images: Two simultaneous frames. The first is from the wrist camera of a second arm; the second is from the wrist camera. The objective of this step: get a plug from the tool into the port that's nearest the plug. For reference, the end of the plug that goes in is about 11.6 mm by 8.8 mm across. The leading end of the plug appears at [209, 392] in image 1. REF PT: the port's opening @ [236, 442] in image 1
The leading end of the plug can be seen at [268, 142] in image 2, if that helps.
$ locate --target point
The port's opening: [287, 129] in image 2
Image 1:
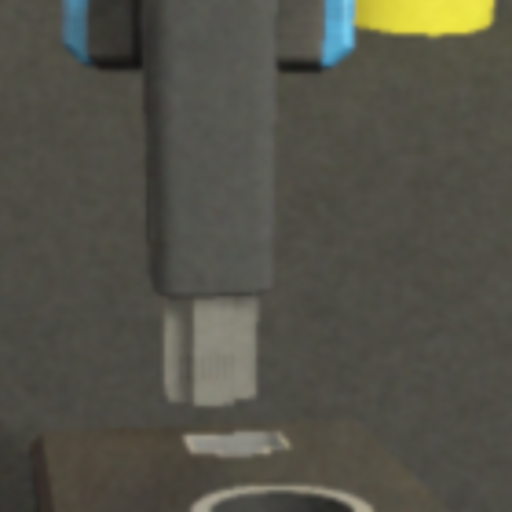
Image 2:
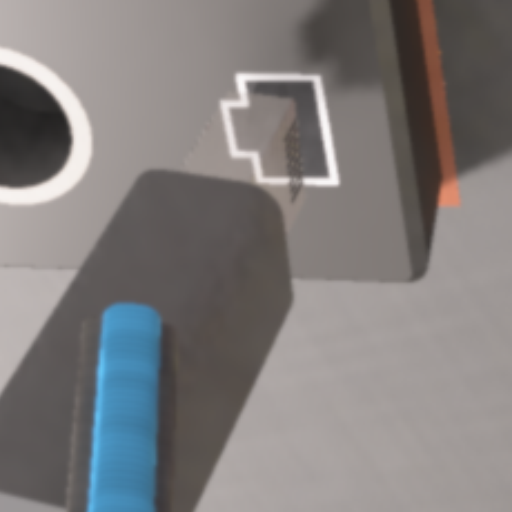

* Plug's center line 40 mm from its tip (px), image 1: [208, 74]
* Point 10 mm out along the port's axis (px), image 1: [237, 369]
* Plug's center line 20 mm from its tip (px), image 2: [196, 274]
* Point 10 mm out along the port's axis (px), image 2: [269, 192]
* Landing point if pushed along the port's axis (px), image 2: [281, 100]
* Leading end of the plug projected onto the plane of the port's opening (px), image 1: [209, 443]
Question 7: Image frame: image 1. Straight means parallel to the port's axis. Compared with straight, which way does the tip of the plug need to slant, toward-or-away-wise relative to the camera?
Toward the camera
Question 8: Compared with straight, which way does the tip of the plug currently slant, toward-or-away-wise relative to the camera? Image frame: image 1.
Away from the camera
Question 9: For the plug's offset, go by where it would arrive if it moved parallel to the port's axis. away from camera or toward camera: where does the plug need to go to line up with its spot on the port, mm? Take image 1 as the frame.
away from camera, 0.6 mm
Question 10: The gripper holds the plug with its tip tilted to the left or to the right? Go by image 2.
The tip is tilted to the right.
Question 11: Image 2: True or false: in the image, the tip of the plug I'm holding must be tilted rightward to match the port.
False
